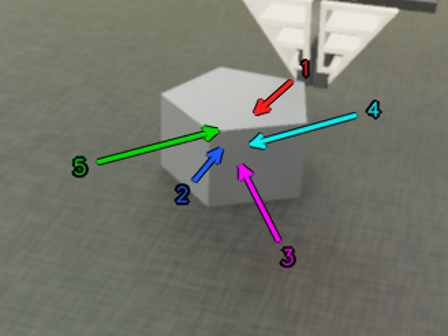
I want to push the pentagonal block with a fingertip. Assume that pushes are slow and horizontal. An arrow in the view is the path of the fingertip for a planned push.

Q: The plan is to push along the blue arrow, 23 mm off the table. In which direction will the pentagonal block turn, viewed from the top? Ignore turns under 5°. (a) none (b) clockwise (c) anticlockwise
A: a
